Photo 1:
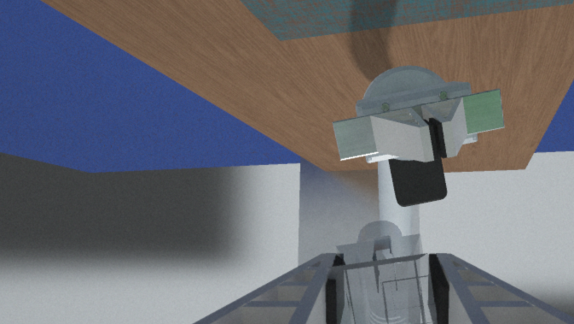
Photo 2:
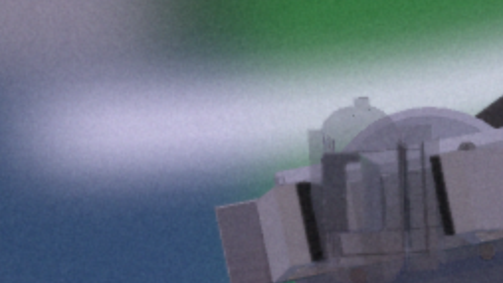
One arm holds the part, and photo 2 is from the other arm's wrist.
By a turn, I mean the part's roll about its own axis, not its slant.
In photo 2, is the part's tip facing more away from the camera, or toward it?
Toward
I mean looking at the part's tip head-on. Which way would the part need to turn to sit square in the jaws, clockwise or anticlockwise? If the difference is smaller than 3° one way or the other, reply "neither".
Anticlockwise
